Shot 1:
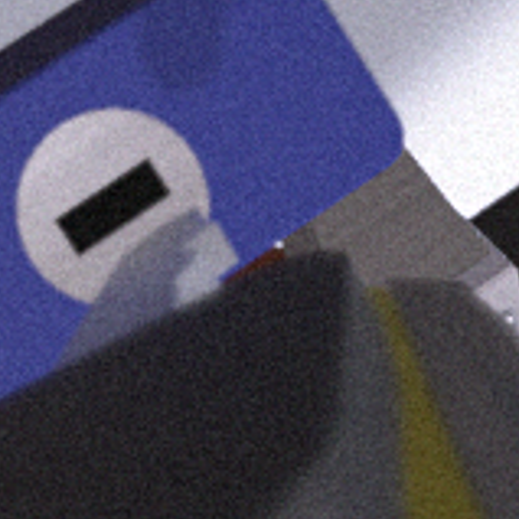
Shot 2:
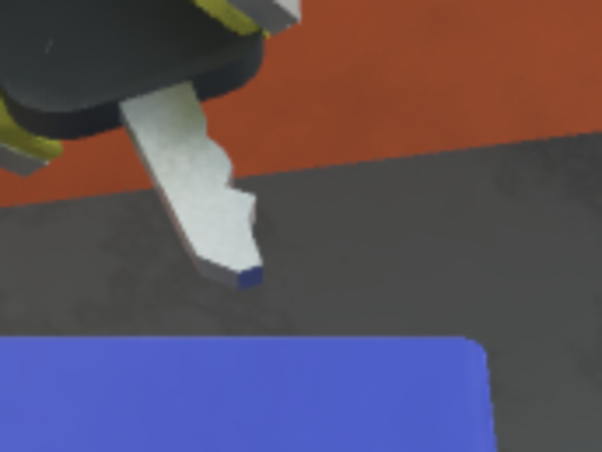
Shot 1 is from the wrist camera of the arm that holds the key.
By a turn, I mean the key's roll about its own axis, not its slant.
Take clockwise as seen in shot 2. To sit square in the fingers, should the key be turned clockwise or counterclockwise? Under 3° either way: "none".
counterclockwise
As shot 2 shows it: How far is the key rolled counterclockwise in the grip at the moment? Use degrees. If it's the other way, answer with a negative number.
-31
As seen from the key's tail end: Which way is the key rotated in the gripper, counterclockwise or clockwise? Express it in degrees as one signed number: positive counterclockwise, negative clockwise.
31
